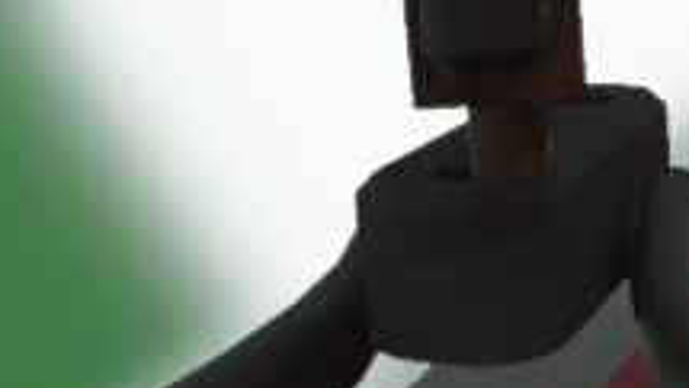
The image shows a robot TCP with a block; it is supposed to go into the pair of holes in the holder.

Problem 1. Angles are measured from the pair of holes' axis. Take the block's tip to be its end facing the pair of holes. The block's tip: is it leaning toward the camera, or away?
away
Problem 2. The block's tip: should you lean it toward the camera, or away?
toward
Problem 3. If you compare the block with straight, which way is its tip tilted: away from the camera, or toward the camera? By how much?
Away from the camera, 2 degrees
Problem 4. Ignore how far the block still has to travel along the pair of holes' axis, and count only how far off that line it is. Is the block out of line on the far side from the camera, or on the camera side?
On the camera side, 9.5 mm.
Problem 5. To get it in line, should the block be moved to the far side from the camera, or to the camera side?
To the far side from the camera, 9.5 mm.
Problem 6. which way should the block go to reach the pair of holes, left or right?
right
